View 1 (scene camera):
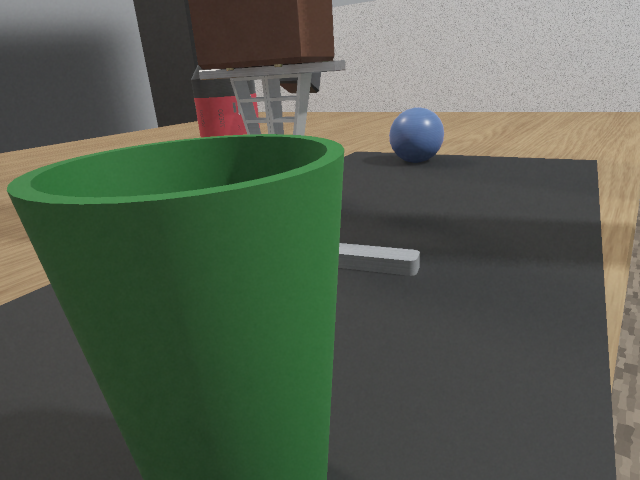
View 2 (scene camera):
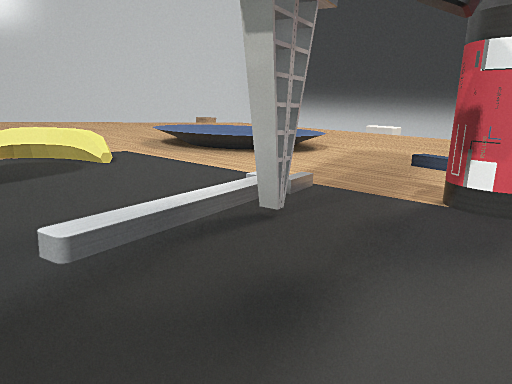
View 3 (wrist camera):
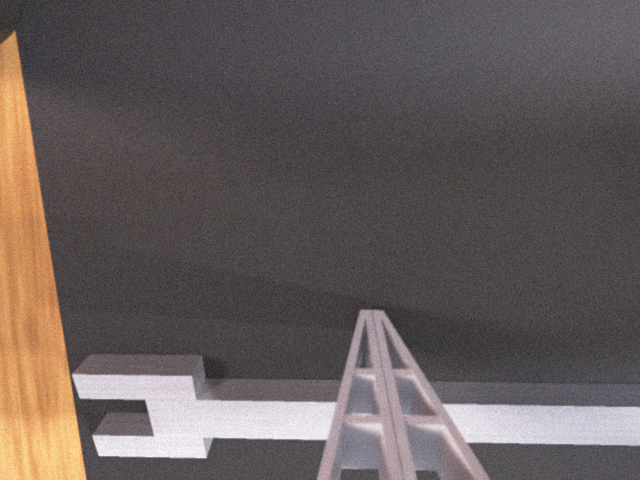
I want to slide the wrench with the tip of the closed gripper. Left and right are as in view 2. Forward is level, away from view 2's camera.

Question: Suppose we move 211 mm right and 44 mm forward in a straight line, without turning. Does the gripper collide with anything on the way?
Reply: Yes.
